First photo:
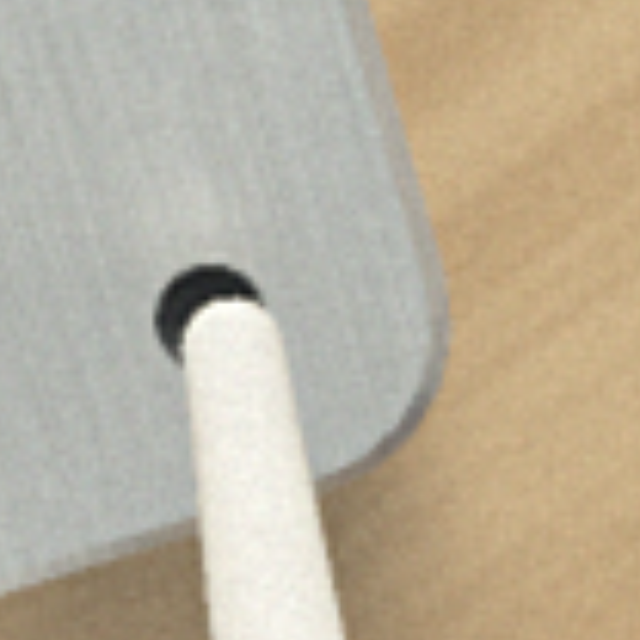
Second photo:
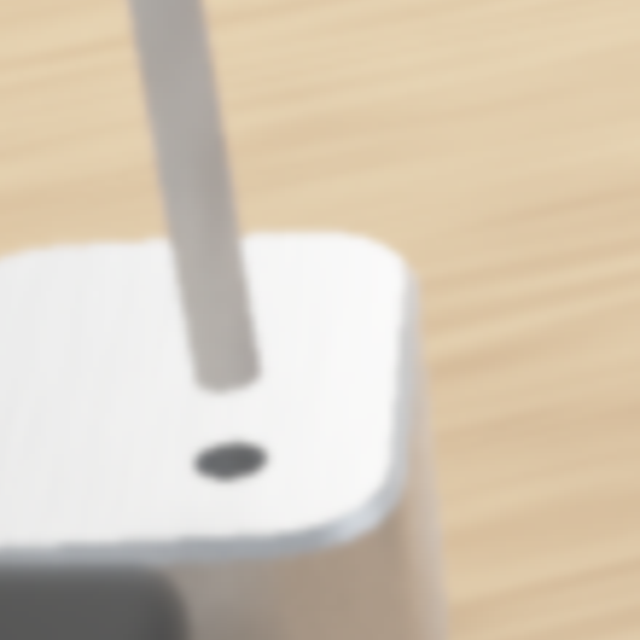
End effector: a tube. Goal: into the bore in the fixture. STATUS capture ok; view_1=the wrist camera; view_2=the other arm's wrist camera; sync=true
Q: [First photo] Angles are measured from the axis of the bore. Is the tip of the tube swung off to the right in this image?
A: Yes.
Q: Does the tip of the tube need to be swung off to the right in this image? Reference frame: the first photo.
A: No.
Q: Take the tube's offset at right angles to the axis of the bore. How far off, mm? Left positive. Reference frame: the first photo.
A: -0.8 mm
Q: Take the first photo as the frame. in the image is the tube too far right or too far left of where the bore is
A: too far right
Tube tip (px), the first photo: [232, 348]
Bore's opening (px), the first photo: [210, 318]
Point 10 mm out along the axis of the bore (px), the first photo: [221, 352]
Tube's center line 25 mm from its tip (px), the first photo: [247, 445]
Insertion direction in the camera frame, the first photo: [-0.03, -0.31, 0.95]
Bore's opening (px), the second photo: [231, 460]
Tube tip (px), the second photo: [228, 376]
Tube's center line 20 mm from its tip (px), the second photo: [192, 162]
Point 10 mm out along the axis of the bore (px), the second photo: [218, 359]
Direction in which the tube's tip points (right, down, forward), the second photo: [0.11, 0.81, 0.58]
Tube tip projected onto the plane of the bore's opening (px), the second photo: [239, 462]
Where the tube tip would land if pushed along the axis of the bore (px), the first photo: [223, 320]
